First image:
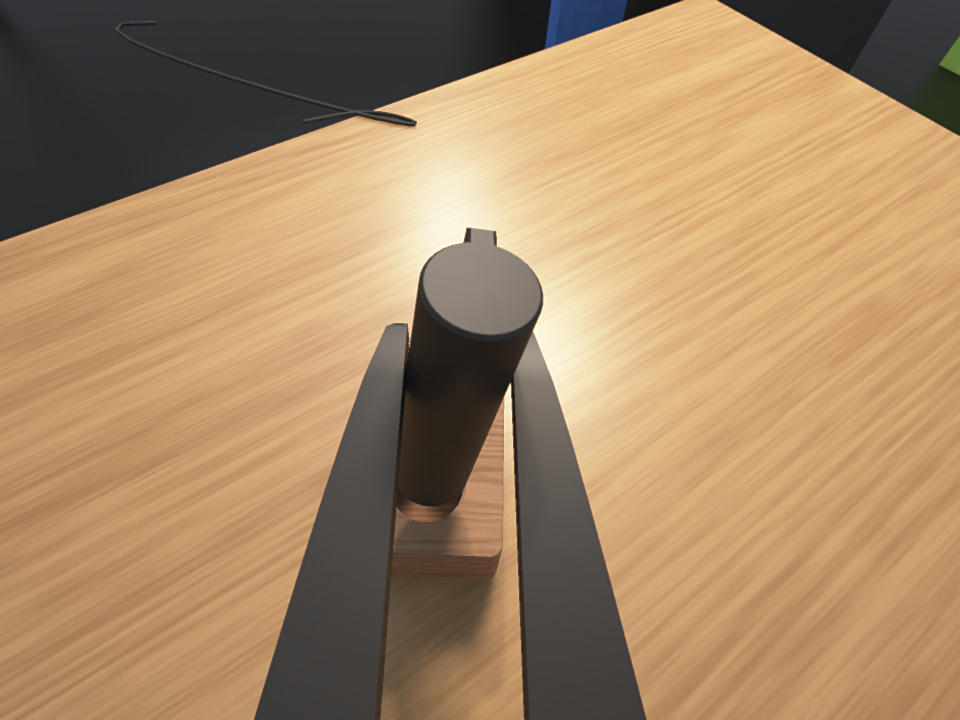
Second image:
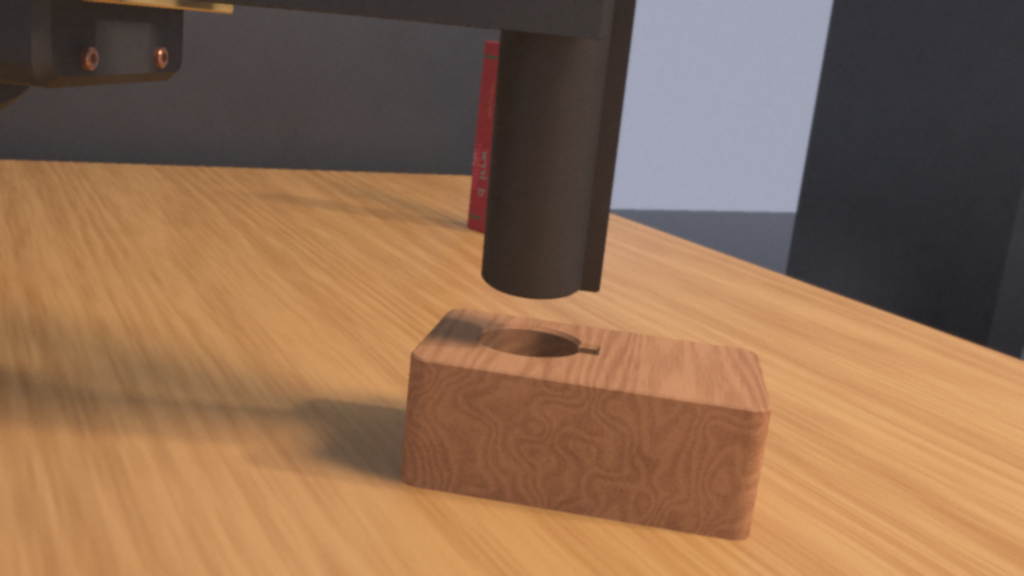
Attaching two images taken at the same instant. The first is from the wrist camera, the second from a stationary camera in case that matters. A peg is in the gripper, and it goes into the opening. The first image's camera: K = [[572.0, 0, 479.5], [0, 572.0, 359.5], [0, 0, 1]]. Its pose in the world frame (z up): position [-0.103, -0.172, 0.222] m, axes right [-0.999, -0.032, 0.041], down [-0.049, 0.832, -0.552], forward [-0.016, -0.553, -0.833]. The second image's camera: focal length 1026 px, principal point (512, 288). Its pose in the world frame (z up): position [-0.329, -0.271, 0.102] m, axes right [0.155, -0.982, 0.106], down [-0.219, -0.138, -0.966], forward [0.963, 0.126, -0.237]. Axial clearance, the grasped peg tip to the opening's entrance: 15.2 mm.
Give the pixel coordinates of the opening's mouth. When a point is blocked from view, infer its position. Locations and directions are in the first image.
(427, 485)

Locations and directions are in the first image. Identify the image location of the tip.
(430, 470)

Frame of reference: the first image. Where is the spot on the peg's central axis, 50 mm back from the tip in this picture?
(452, 395)

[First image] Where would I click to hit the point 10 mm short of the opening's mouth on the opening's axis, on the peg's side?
(426, 474)

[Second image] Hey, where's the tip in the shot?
(532, 280)

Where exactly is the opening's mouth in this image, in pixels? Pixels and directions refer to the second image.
(528, 339)

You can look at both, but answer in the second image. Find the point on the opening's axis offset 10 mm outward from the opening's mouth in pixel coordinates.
(533, 300)

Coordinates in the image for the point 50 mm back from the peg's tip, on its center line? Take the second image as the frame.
(553, 71)

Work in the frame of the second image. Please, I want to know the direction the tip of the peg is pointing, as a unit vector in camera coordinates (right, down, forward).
[-0.09, 0.93, 0.37]

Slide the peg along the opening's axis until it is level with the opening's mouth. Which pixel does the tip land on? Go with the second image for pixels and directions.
(525, 341)

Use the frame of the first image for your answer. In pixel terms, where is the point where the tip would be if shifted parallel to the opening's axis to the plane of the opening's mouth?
(432, 487)

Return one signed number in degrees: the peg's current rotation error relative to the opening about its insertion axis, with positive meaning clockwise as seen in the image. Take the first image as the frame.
-2

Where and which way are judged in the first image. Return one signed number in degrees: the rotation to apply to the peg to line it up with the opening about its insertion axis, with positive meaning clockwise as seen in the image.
2

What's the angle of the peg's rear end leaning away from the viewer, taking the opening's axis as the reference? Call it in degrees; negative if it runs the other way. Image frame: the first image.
-1

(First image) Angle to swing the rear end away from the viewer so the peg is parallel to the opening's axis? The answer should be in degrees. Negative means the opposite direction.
1

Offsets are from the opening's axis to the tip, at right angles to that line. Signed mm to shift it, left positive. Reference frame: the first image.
2 mm

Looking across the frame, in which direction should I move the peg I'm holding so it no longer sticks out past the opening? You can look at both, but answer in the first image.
To the left.

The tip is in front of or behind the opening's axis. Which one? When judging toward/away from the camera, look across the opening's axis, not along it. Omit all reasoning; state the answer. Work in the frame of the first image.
In front

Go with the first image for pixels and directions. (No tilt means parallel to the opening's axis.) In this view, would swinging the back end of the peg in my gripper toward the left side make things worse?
No

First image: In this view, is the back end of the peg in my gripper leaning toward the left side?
No
